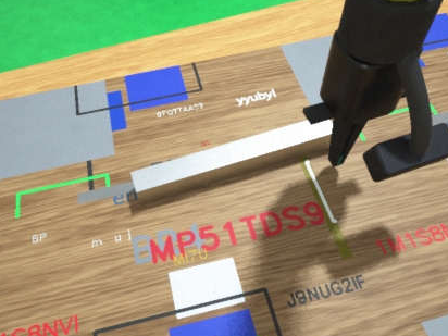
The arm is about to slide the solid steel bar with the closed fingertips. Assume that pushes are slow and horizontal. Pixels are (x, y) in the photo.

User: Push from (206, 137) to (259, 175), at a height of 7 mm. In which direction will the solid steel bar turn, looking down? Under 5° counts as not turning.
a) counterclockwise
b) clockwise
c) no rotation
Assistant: c
